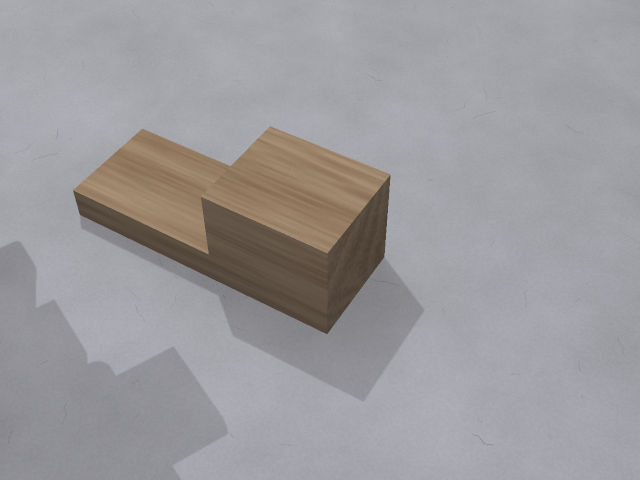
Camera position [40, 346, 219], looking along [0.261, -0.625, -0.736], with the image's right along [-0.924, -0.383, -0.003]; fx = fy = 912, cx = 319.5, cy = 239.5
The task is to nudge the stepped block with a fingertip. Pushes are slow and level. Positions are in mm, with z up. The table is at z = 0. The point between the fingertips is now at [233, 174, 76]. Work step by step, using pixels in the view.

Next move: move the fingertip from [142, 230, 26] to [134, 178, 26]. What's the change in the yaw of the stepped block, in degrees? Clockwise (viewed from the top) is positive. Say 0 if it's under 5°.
Center of mass: [260, 219]
Path: [133, 328] to [246, 206]
The line of the push goes through the center of mass.
That leaves almost no lever to turn it.
Answer: 0
